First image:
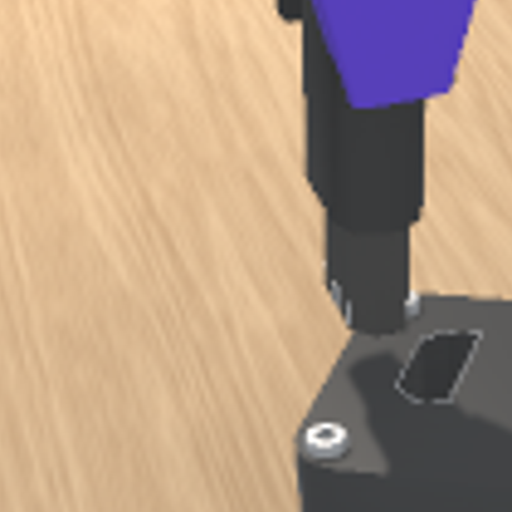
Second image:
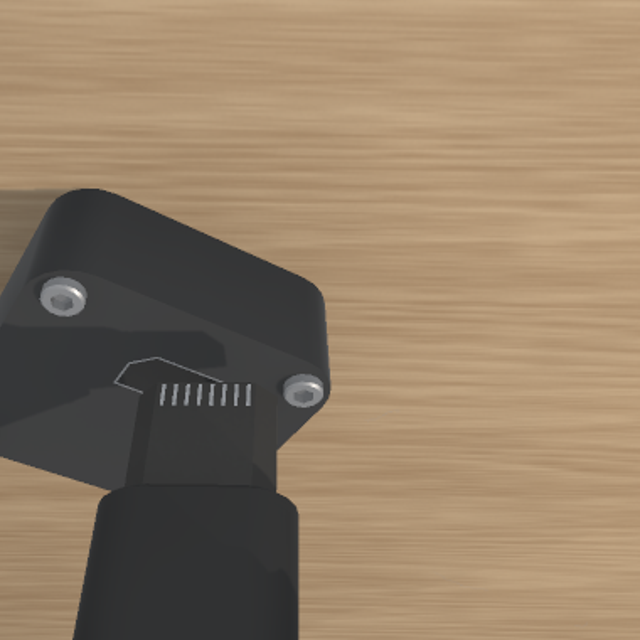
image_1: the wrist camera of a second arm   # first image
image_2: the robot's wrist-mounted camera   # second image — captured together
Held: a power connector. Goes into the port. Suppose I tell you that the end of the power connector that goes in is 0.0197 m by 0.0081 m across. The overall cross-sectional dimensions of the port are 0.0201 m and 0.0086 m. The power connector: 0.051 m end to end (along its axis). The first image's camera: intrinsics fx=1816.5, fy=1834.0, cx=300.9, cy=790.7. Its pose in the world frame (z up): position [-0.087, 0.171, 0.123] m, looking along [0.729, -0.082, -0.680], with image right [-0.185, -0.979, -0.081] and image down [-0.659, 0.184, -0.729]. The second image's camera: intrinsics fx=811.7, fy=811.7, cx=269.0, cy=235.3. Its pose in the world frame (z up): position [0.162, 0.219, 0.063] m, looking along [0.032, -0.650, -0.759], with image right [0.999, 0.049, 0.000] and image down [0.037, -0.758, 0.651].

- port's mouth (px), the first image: [436, 365]
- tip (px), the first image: [362, 304]
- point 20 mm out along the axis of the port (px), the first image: [432, 242]
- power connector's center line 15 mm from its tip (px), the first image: [362, 209]
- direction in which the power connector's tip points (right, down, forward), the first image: [0.02, 0.72, 0.69]
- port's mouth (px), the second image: [184, 388]
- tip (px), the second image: [208, 398]
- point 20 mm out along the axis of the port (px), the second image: [173, 500]
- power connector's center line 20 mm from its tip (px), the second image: [196, 531]
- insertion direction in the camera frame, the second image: [0.00, -0.65, 0.76]
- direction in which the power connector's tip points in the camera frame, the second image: [0.02, -0.69, 0.72]
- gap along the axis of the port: 9.7 mm
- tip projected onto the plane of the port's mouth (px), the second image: [212, 347]
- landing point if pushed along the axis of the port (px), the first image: [366, 362]

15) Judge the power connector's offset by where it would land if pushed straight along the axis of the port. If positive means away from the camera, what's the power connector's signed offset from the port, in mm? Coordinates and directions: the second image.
-10.3 mm

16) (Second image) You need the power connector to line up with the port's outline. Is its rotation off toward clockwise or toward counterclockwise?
It's off toward counterclockwise.

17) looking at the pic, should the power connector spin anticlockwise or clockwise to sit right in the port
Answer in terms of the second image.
clockwise

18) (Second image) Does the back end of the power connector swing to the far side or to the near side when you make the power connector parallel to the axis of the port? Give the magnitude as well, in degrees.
3.3° to the near side

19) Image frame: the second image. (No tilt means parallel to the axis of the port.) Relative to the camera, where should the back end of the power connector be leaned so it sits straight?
Toward the camera

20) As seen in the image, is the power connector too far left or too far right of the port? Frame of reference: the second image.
Too far right

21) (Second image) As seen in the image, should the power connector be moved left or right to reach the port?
Left

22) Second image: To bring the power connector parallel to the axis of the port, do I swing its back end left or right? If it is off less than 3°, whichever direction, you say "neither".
neither

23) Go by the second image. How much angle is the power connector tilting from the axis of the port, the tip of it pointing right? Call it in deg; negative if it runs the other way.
1.0
